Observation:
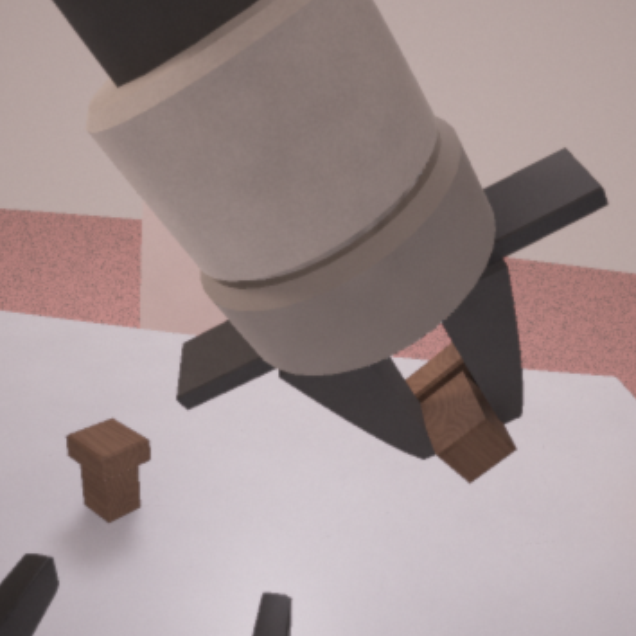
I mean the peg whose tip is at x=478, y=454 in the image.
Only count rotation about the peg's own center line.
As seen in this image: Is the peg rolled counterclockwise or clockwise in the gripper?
counterclockwise
